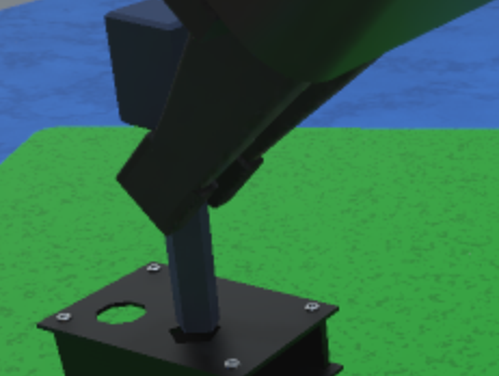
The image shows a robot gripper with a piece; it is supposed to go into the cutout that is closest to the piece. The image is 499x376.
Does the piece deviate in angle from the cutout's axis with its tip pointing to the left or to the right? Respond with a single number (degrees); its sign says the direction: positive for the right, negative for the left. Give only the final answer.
-3

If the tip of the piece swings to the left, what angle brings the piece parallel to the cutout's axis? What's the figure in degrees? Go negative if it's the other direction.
-3

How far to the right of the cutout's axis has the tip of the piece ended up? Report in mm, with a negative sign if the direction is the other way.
1.4

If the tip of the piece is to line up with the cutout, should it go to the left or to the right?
left

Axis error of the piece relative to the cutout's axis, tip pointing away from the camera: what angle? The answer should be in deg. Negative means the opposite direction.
4

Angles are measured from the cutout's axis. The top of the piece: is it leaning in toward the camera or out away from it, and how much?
In toward the camera, 4 degrees
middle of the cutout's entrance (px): (194, 332)
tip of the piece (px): (198, 323)
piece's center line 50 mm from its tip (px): (177, 147)
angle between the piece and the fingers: 41 degrees
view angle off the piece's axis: 60 degrees
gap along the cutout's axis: 1.7 mm
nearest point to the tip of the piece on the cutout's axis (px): (193, 326)
